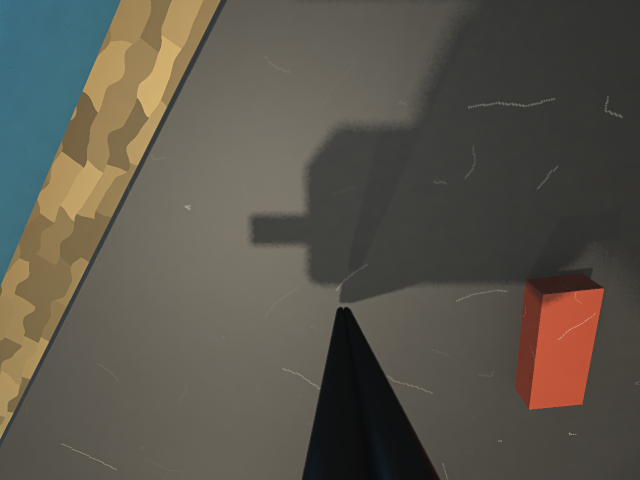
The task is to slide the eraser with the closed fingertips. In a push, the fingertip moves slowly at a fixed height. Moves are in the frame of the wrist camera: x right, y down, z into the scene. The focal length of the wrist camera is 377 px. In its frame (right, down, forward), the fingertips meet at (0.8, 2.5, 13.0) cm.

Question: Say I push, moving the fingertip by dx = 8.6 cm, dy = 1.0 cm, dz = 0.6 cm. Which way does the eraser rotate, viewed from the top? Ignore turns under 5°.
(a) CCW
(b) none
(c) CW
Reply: c

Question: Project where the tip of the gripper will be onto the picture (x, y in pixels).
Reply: (581, 336)

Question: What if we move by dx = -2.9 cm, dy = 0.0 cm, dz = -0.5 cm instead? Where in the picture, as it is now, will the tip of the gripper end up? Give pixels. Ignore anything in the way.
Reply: (257, 313)

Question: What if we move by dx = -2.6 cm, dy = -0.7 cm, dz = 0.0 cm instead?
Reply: (267, 292)

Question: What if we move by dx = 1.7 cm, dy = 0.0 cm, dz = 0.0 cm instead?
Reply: (393, 311)
